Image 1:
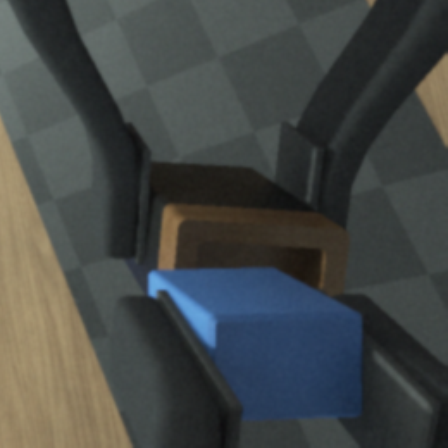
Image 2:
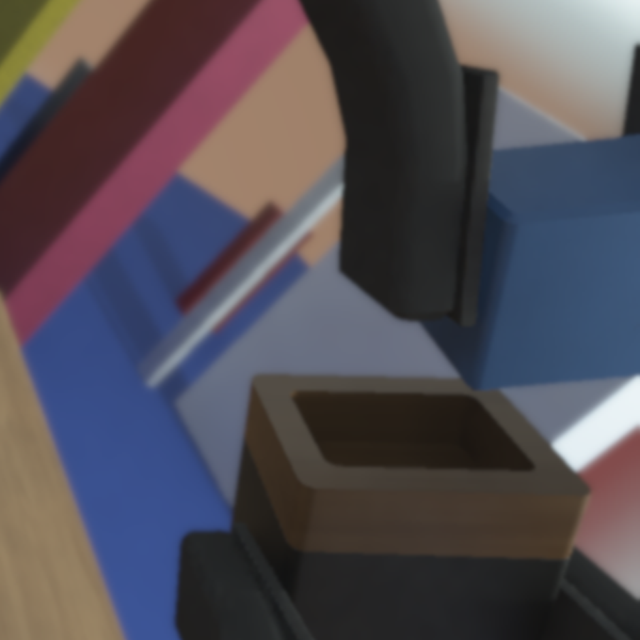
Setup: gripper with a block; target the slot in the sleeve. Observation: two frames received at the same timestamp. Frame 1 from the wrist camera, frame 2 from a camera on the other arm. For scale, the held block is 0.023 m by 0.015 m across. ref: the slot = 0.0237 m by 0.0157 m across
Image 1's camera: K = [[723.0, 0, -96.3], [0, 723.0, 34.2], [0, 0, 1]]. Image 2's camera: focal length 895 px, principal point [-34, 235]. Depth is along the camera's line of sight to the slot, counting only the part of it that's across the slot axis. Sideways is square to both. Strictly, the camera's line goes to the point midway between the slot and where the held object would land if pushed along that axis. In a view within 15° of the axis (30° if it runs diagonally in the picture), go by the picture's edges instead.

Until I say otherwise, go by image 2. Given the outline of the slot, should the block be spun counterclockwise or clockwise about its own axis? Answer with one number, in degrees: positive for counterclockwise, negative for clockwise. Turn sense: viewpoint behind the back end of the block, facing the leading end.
-2.7
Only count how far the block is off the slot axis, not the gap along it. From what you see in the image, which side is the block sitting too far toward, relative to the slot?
The right
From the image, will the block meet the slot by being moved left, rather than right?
Yes
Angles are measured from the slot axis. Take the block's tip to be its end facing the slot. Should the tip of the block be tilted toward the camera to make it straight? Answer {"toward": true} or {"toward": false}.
{"toward": true}
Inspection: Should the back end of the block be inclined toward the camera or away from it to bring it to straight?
The back end should be inclined 9.5° away from the camera.
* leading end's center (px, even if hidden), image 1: [212, 311]
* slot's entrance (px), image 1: [258, 285]
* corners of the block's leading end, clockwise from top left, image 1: [151, 273], [271, 270], [272, 349], [151, 352]
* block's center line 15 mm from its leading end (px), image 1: [260, 347]
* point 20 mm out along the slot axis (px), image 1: [312, 341]
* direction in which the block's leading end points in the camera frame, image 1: [-0.06, 0.02, 1.00]
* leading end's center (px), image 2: [538, 344]
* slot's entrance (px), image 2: [405, 427]
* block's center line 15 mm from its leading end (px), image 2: [568, 232]
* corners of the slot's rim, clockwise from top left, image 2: [287, 390], [473, 394], [541, 471], [327, 466]
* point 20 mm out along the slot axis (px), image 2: [439, 278]
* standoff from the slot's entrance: 12 mm
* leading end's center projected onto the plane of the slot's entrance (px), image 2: [514, 430]
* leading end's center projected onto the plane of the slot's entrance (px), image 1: [188, 280]
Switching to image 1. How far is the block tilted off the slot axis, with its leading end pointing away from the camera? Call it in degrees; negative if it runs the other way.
1.2
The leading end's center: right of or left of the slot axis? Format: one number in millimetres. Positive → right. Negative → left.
-9
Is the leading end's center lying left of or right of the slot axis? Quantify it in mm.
9 mm left
